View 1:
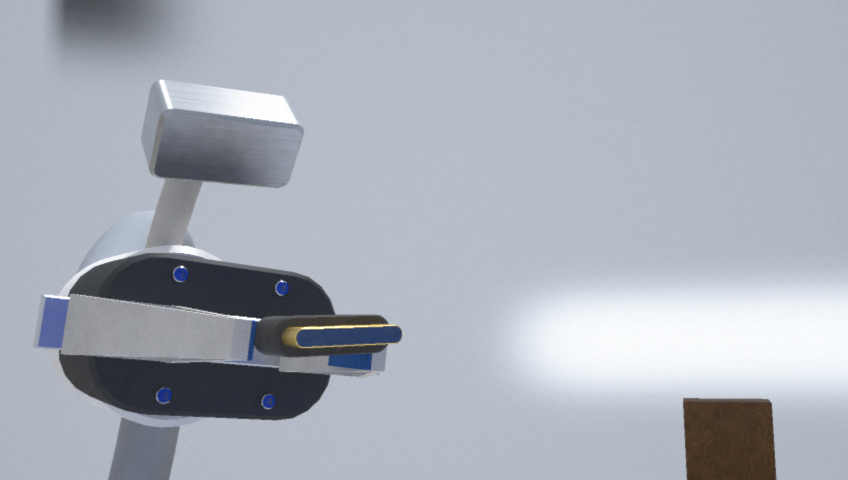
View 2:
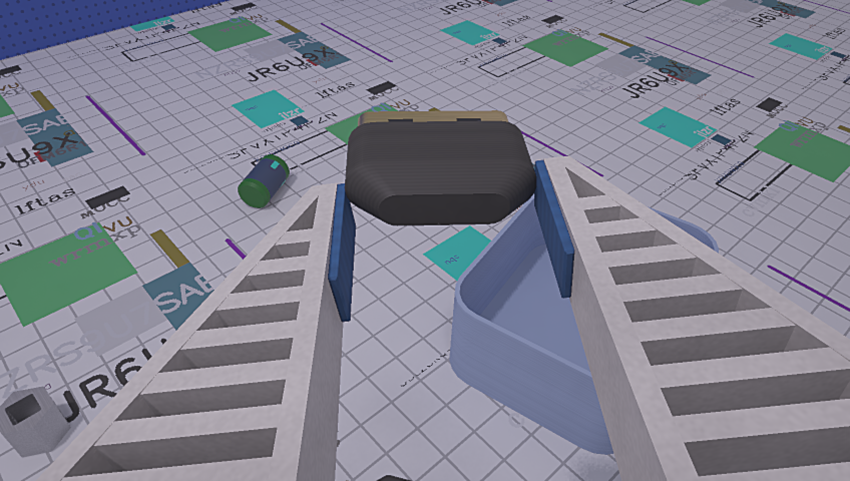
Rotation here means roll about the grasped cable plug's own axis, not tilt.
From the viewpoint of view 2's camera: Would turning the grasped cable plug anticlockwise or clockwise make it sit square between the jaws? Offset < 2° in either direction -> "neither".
Anticlockwise
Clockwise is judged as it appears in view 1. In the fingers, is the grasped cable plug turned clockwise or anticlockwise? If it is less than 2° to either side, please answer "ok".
Anticlockwise
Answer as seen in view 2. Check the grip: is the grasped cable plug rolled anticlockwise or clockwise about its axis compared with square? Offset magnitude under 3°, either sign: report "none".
Clockwise
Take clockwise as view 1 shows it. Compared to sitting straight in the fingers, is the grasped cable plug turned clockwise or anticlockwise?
Anticlockwise
